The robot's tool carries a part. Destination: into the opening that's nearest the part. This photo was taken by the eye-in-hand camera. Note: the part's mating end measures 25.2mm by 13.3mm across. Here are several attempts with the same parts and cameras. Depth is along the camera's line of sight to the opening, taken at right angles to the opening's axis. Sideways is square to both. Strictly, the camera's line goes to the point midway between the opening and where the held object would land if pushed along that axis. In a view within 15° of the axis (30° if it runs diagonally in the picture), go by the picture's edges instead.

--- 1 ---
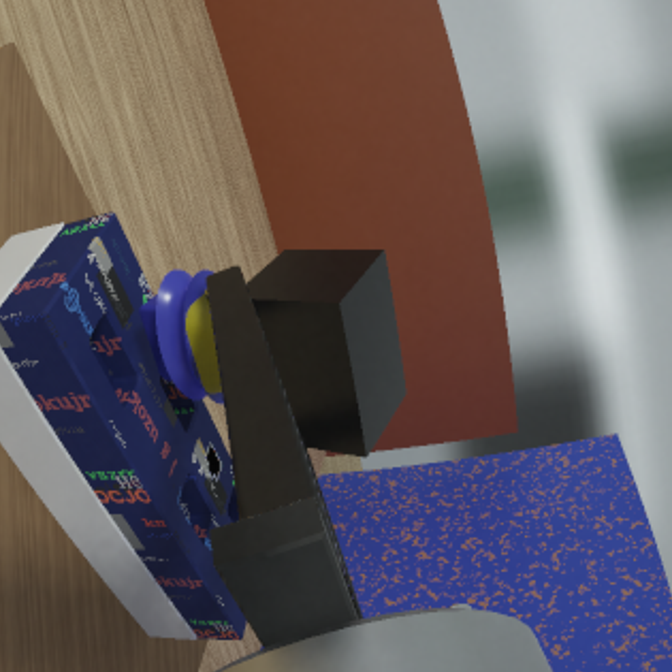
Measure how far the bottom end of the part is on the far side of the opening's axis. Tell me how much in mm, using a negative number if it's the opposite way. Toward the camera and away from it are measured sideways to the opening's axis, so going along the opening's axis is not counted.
8.5
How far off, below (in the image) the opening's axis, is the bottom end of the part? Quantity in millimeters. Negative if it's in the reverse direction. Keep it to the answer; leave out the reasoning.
-6.0
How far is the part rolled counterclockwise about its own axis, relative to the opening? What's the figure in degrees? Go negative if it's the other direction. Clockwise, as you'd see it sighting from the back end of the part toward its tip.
-9

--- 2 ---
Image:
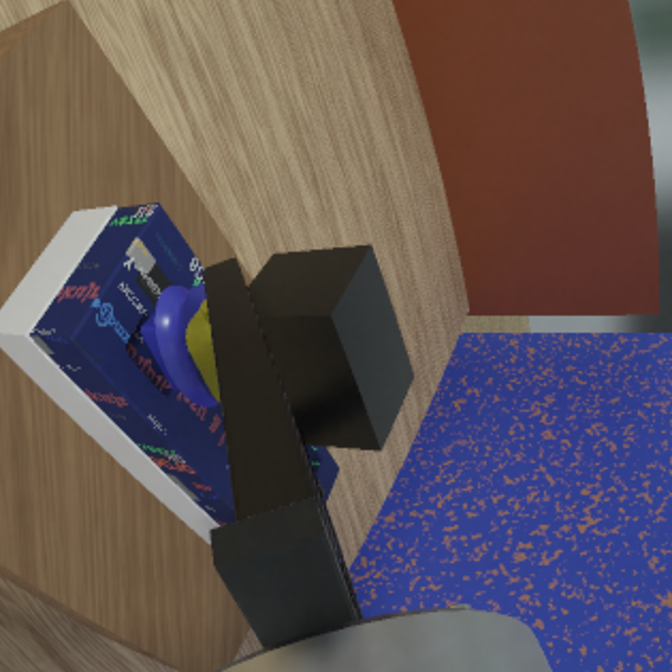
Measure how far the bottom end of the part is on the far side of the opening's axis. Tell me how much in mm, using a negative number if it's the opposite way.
-3.7
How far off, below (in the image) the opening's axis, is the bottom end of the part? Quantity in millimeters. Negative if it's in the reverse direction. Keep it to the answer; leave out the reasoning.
-2.8
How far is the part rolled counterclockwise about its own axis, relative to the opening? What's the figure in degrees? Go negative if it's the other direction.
-12

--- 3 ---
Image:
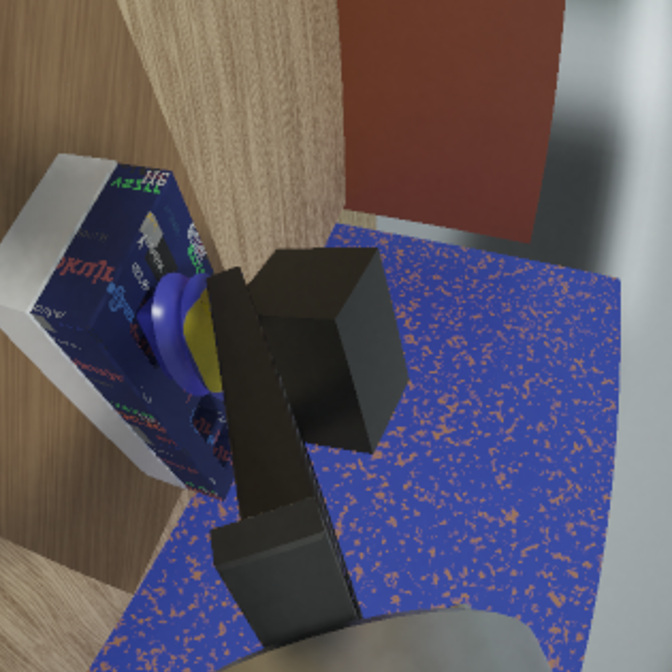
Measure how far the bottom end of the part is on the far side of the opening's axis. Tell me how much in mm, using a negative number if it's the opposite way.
-2.0
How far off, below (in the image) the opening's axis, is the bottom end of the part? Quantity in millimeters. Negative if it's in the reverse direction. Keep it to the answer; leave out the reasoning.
0.5
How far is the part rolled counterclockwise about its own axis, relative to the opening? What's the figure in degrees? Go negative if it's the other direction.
-19

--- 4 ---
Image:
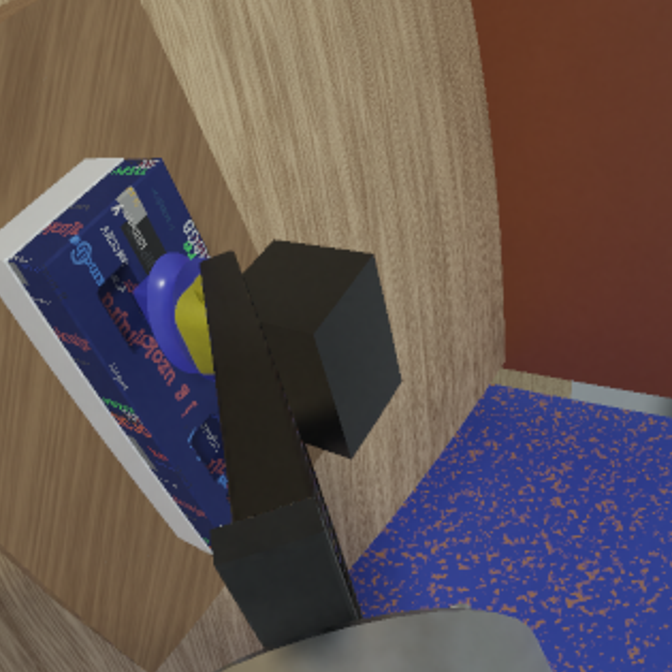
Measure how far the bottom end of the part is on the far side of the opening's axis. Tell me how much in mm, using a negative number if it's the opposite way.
0.9
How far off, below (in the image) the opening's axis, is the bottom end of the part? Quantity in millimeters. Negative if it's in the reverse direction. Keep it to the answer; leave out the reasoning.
-1.8
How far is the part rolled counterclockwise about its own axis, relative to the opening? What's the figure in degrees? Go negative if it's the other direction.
-2

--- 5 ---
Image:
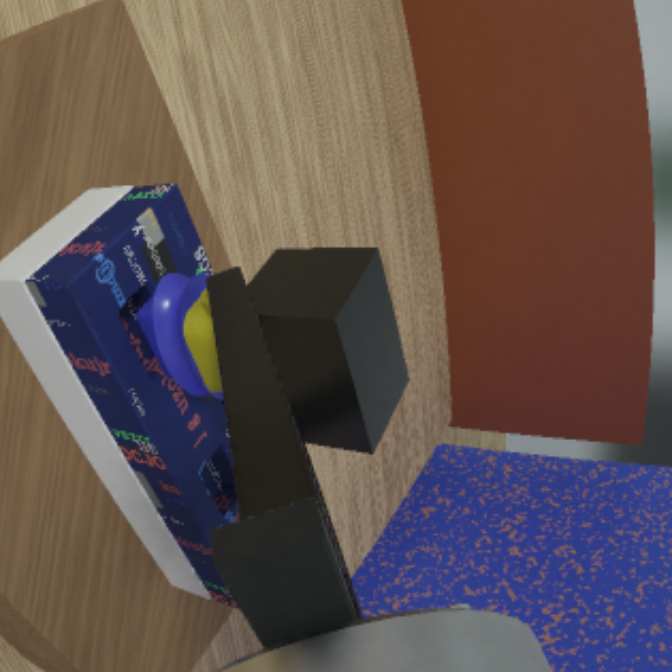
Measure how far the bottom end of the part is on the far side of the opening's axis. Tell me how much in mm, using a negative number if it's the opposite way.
0.0
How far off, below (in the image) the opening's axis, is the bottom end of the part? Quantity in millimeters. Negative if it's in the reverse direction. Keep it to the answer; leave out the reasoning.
0.0
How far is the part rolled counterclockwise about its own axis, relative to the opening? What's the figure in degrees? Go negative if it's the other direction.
0

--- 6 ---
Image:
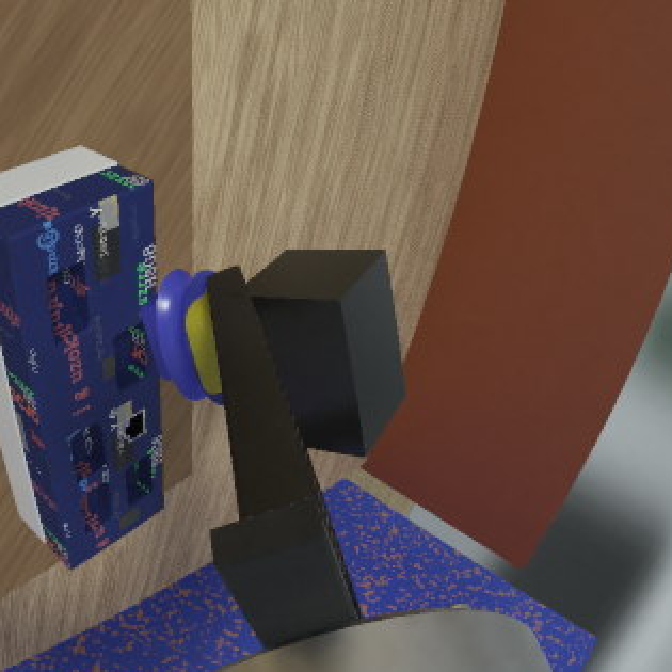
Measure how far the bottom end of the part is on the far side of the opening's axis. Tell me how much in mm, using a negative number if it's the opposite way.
7.8
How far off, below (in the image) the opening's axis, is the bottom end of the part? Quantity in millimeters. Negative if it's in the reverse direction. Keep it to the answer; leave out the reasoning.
-9.0
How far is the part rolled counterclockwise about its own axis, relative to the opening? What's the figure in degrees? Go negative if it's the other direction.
0

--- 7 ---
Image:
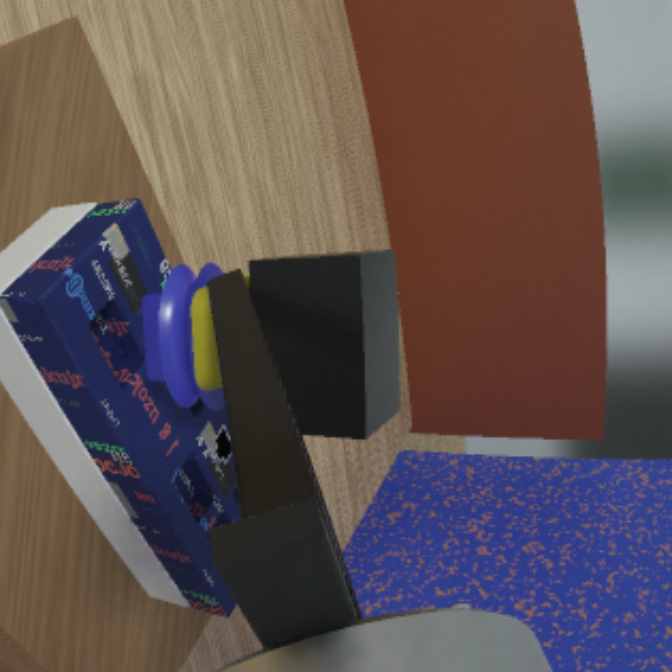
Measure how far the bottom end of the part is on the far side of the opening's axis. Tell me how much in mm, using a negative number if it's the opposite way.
-1.4
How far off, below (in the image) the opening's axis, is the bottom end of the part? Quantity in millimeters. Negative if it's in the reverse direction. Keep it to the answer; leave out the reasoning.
-3.0
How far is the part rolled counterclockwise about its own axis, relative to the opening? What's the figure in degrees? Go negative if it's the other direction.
-31

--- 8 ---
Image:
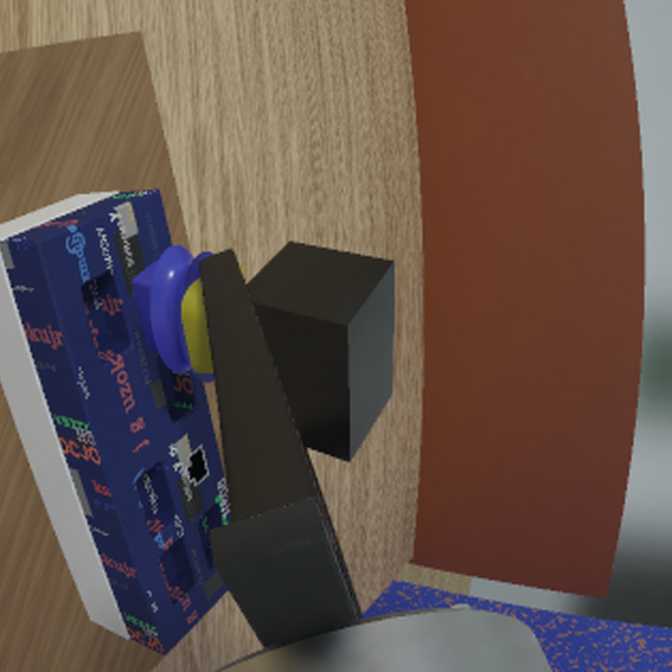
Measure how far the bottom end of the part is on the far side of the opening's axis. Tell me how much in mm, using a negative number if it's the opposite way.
0.7
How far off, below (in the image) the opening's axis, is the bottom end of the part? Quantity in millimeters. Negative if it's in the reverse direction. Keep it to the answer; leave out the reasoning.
-5.2
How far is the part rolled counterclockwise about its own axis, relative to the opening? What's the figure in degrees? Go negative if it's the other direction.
10
